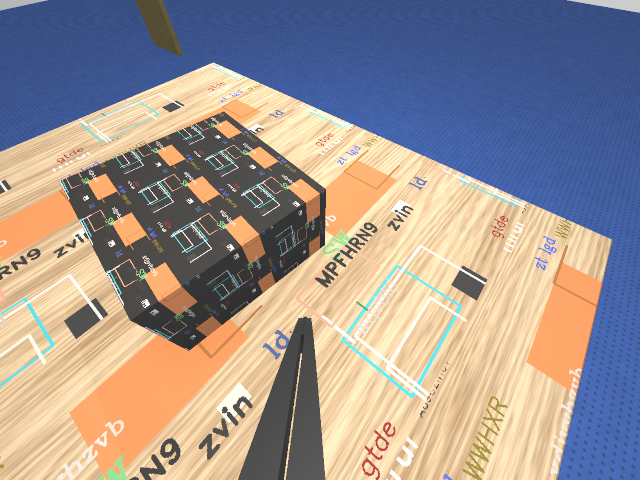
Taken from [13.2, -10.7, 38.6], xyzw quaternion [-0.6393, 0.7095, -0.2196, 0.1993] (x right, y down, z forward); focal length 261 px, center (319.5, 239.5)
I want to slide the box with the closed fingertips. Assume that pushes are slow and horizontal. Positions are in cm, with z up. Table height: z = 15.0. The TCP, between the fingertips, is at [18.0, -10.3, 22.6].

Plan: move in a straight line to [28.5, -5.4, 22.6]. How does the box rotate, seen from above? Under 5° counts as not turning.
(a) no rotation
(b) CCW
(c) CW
b

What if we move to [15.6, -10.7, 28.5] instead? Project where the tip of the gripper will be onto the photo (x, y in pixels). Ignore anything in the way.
[313, 343]

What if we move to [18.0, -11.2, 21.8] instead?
[319, 327]

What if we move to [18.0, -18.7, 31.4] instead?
[531, 225]
